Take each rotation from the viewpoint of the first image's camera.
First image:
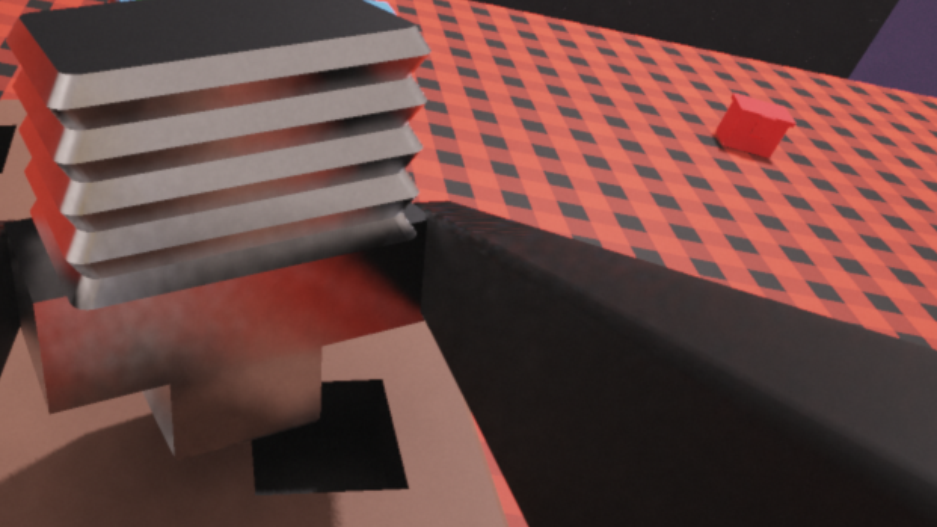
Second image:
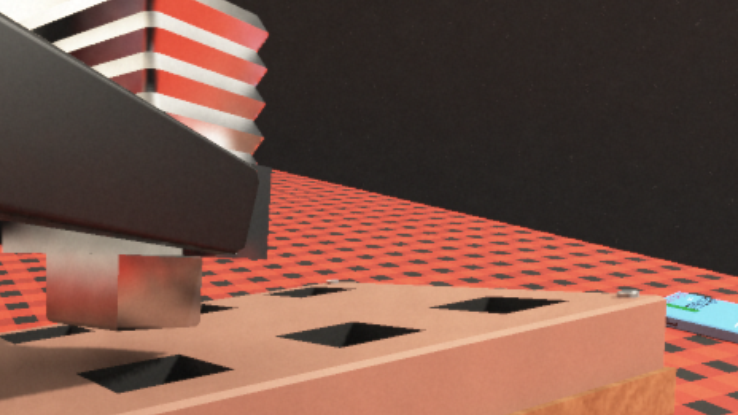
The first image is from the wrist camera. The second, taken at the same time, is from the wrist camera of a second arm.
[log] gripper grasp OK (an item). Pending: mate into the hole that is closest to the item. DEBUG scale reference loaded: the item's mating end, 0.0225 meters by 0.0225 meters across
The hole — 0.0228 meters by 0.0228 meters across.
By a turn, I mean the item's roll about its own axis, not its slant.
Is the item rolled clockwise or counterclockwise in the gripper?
Counterclockwise
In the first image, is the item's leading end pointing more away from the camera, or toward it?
Away
